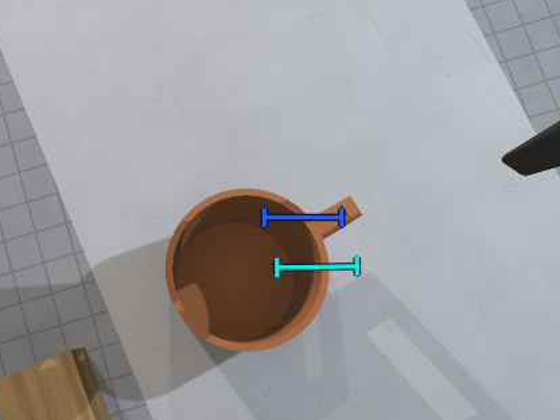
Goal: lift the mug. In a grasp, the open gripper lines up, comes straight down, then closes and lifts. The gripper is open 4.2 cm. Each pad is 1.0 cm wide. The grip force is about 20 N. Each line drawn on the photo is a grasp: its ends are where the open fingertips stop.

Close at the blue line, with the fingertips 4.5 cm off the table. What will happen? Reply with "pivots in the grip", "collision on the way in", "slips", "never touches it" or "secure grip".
collision on the way in
